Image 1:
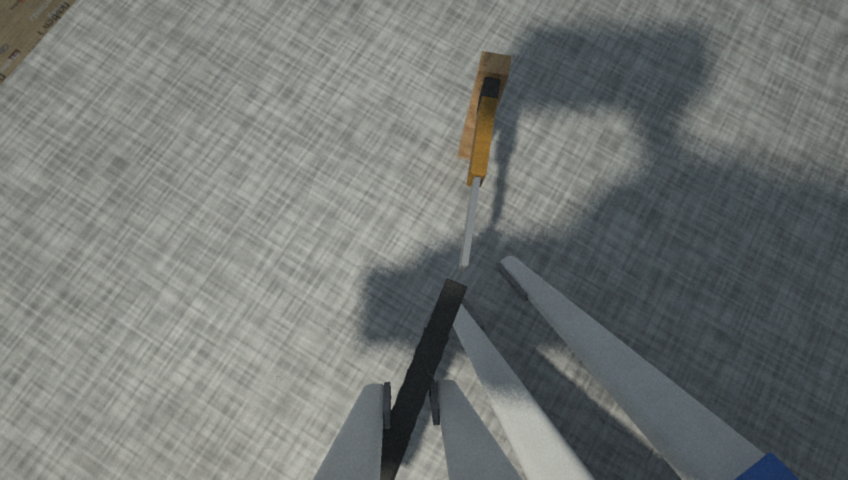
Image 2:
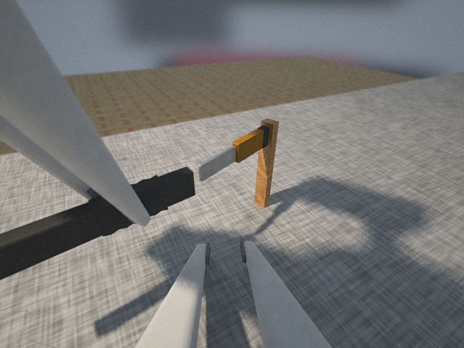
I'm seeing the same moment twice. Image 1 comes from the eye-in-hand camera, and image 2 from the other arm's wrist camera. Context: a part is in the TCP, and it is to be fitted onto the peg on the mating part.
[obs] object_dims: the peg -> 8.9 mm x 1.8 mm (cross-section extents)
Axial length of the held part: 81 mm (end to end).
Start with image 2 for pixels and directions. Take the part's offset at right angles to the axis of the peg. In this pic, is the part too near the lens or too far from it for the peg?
Too far
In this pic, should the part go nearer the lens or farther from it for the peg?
Nearer
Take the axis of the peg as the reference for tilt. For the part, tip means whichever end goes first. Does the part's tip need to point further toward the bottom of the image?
No
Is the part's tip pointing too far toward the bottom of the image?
Yes
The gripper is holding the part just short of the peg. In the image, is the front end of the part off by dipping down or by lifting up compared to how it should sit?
down
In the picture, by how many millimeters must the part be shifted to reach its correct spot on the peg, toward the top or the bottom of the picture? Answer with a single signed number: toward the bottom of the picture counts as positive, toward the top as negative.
-0.9 mm
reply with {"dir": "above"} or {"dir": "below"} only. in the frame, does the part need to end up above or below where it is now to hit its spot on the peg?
{"dir": "above"}
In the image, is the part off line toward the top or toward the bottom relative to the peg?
Toward the bottom
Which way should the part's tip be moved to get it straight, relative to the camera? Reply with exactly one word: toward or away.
away
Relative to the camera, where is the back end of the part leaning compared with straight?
Away from the camera
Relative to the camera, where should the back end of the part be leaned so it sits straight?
Toward the camera
